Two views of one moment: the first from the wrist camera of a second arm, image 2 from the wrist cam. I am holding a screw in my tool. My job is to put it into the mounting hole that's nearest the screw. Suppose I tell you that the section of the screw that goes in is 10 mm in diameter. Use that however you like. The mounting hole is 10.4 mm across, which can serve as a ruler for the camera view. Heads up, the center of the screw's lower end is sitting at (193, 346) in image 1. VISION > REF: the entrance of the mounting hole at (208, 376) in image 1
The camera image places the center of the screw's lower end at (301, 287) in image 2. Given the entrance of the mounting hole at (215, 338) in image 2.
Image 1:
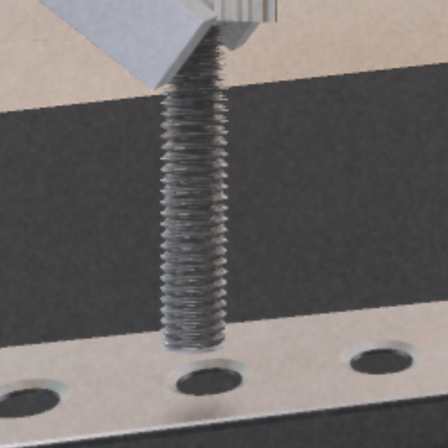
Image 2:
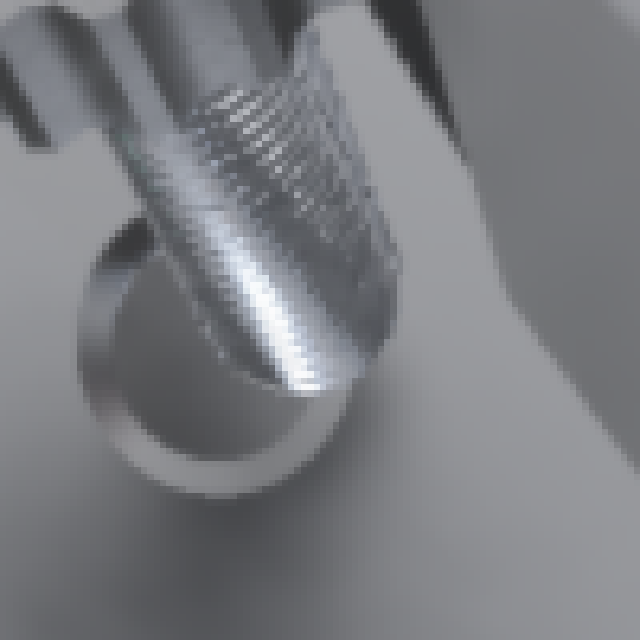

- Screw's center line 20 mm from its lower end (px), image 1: (194, 218)
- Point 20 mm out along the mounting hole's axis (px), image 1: (199, 258)
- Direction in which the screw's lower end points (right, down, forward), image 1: [-0.04, 0.99, 0.15]
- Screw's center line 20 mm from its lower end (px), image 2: (230, 125)
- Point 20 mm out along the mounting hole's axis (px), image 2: (216, 184)
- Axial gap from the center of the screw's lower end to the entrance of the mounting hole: 7.0 mm
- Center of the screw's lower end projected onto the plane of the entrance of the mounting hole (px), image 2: (298, 337)
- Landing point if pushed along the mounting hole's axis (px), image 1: (197, 387)

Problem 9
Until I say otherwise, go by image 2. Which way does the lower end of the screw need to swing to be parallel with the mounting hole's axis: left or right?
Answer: Left

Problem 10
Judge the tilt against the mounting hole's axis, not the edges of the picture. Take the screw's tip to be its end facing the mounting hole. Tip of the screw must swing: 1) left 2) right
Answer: 1

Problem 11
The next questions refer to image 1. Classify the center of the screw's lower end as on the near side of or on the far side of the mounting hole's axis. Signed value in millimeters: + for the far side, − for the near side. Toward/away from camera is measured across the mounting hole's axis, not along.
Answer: -3.6

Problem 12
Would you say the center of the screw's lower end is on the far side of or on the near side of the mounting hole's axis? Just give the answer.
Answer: Near side

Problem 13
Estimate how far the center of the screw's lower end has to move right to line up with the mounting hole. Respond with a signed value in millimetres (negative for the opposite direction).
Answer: +1.9

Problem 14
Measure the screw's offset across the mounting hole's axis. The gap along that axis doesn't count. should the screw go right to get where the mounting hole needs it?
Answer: yes
